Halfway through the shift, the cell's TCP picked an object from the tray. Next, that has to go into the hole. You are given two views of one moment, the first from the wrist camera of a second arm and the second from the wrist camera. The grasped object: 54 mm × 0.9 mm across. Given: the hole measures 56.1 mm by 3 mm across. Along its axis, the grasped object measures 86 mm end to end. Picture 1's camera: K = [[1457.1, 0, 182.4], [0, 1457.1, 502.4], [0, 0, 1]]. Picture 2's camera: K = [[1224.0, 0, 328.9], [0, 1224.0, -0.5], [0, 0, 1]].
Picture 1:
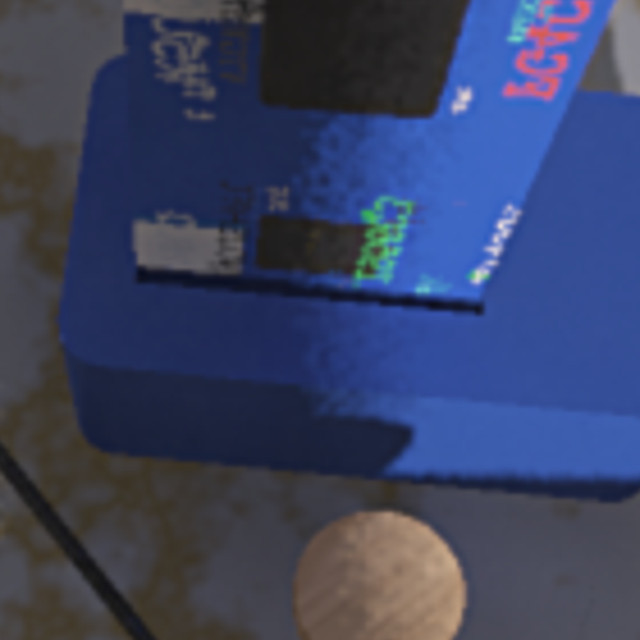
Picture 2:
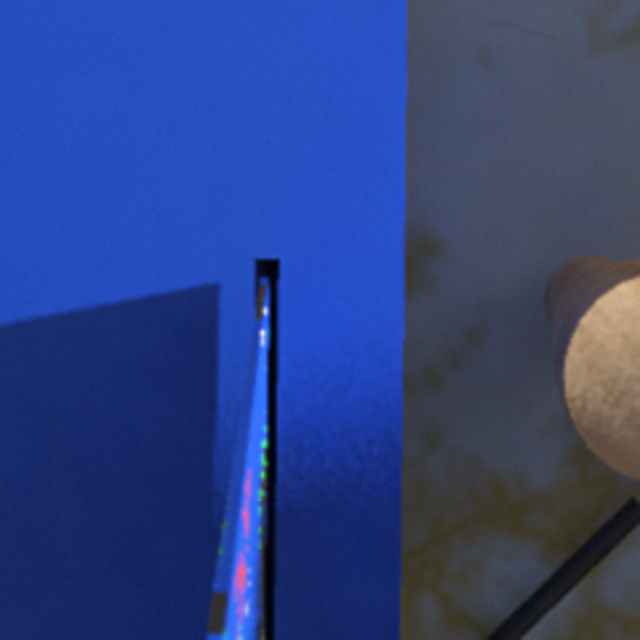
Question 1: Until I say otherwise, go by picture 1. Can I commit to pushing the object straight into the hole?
Yes. It's lined up and straight, so guide it straight in.
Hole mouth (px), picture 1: (309, 290)
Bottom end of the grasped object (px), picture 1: (306, 279)
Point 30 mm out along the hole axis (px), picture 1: (326, 195)
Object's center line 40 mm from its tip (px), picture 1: (333, 145)
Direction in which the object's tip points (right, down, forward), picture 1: [-0.01, 0.29, 0.96]
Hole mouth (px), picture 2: (264, 494)
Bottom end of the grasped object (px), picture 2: (261, 511)
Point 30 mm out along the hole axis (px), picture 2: (253, 615)
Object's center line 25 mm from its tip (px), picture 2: (253, 611)
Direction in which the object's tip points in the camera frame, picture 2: [-0.03, 0.03, 1.00]
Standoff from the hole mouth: 3.2 mm
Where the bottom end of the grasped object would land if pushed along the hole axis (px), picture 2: (262, 500)
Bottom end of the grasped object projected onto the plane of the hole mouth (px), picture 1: (305, 288)
